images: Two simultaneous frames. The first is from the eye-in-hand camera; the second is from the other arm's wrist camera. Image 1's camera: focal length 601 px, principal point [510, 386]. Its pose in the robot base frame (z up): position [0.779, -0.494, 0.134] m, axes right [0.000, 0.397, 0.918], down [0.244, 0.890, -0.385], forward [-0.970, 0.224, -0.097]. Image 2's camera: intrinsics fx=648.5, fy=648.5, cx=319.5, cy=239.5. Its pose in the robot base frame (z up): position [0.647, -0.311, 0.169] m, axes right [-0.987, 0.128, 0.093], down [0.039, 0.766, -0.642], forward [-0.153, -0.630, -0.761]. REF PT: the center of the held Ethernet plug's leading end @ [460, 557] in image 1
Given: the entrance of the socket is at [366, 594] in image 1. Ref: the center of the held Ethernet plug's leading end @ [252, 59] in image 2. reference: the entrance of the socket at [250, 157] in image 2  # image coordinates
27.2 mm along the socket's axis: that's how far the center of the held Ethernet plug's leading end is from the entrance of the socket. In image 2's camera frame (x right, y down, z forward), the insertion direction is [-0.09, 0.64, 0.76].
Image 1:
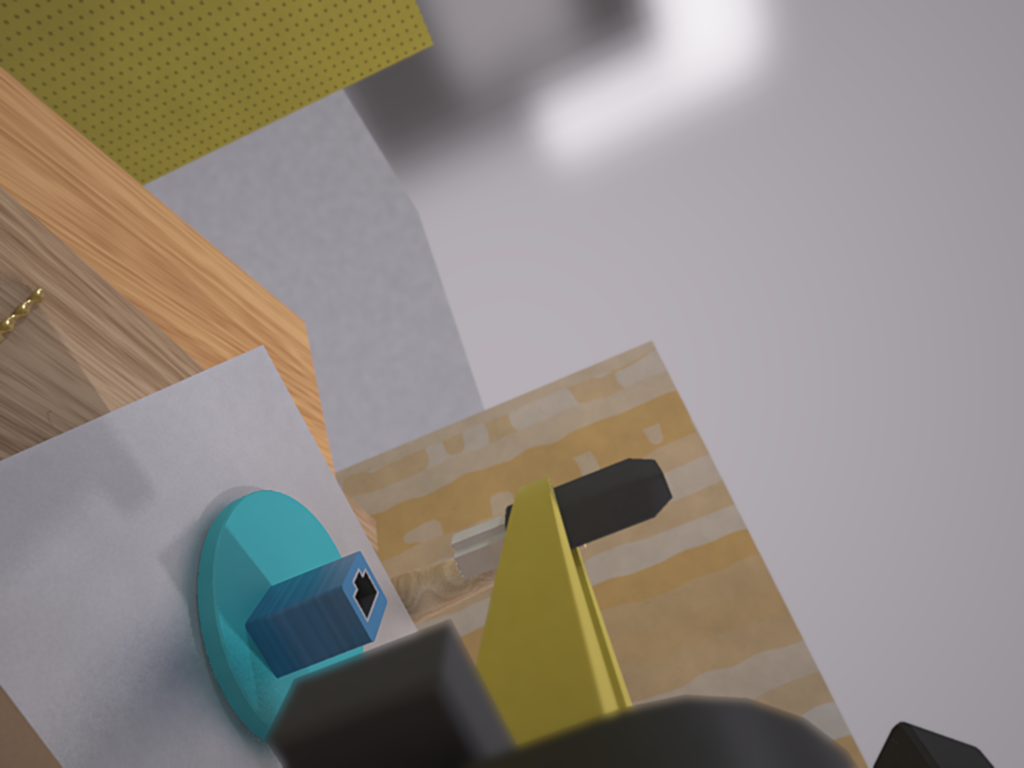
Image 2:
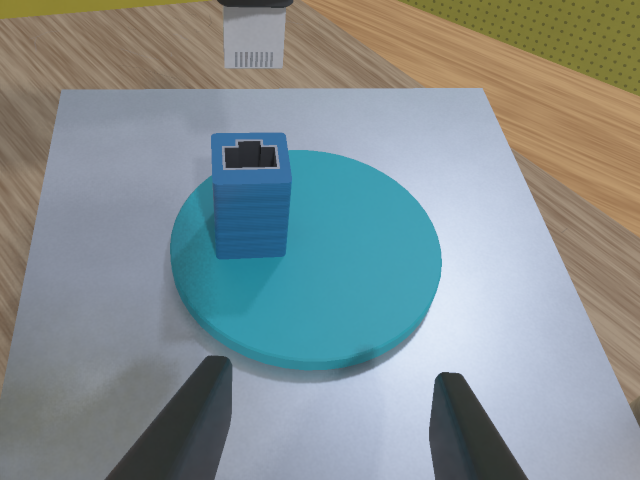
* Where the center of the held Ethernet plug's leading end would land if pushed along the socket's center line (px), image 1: [366, 594]
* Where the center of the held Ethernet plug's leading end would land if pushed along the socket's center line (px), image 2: [251, 157]
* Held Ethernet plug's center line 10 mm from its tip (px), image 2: [253, 15]
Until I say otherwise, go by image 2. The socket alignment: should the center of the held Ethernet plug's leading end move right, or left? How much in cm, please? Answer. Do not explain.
Left, 0.01 cm
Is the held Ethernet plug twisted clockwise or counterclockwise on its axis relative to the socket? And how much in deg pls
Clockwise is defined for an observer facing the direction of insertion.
0°
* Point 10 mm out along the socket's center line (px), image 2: [251, 124]
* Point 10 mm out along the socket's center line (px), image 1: [400, 580]
